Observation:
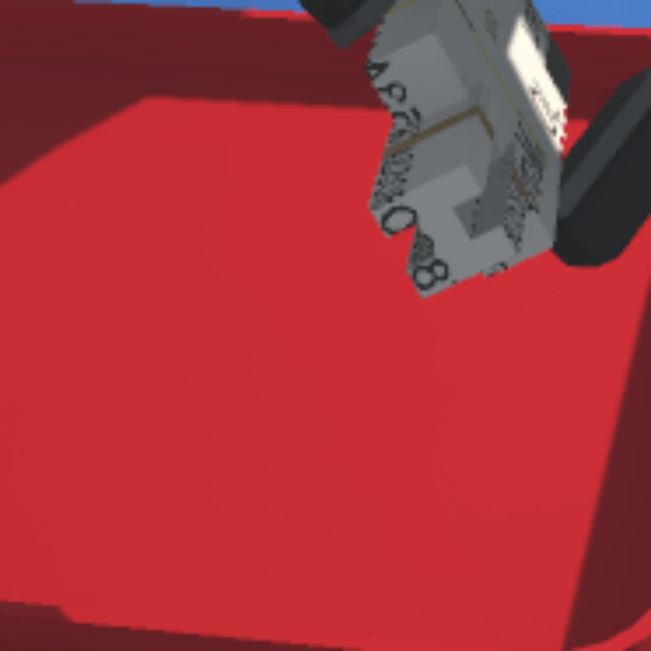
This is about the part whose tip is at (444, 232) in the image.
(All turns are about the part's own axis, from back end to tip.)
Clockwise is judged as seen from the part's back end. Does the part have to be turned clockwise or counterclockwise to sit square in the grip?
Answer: clockwise
